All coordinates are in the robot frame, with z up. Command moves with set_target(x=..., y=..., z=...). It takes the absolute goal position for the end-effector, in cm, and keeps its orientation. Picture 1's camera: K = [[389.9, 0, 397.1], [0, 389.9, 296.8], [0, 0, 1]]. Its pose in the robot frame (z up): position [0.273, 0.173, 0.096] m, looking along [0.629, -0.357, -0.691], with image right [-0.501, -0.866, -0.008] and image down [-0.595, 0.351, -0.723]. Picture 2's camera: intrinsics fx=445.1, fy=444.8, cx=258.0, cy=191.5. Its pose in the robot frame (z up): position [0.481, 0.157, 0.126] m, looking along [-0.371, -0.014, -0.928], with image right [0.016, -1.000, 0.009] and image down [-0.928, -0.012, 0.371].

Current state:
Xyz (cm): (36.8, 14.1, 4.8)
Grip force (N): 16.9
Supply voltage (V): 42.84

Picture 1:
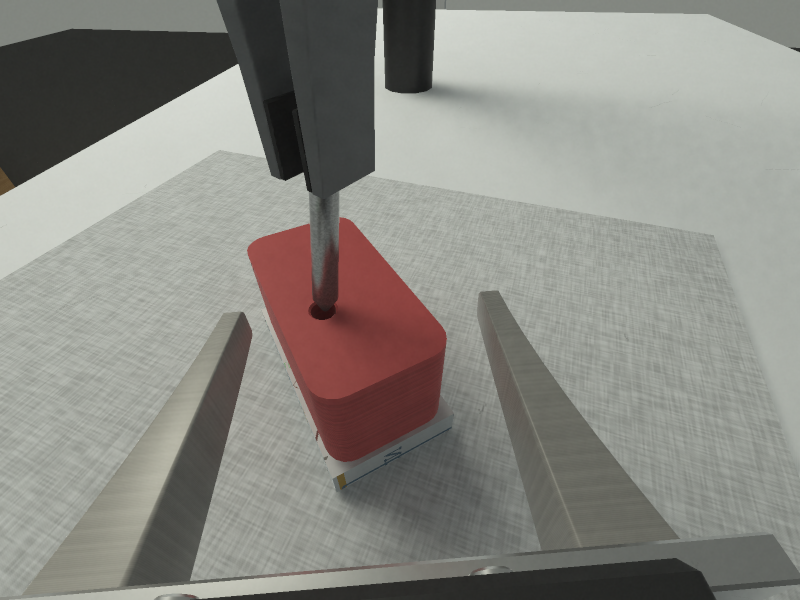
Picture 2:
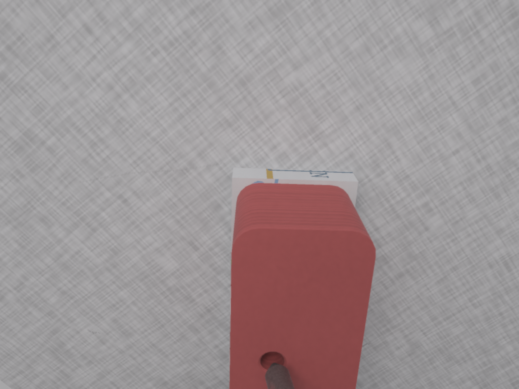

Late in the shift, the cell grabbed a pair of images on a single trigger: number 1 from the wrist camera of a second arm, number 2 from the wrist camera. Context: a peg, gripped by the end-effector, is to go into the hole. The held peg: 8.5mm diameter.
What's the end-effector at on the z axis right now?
4.8 cm
